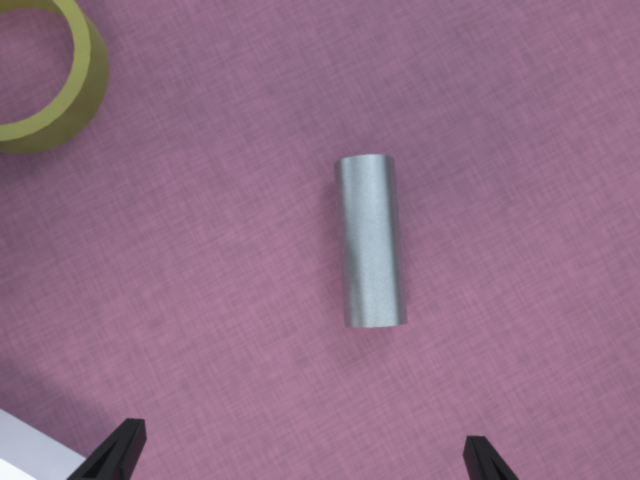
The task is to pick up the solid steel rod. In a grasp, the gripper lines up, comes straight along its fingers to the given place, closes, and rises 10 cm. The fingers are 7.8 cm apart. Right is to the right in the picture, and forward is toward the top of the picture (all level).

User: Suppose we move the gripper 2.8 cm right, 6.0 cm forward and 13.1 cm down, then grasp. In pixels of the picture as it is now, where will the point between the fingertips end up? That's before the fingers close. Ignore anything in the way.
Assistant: (365, 243)

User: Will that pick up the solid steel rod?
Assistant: Yes.
